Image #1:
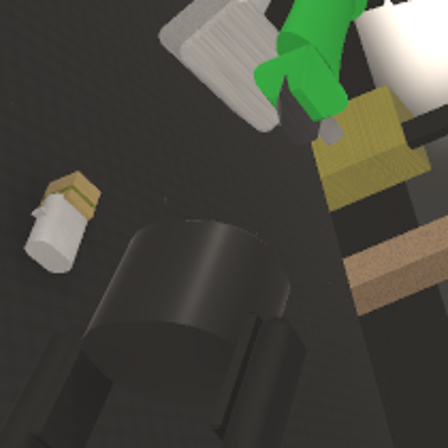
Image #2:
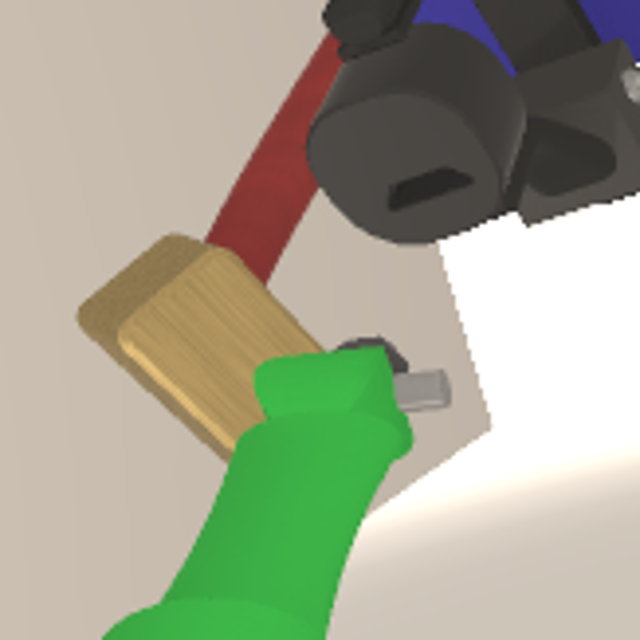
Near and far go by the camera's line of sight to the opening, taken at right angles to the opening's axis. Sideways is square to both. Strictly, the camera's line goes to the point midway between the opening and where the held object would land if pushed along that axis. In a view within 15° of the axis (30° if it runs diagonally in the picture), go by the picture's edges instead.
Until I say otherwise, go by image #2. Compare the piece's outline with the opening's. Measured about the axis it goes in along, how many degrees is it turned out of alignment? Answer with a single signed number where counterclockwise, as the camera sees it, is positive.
-16.5 degrees

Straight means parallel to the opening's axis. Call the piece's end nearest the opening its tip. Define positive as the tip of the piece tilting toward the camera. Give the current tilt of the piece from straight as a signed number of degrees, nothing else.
-9.0

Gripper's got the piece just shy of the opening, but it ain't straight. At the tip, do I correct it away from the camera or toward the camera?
Toward

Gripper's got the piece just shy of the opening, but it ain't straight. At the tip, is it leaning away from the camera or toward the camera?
Away

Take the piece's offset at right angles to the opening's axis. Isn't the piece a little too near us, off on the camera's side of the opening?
No
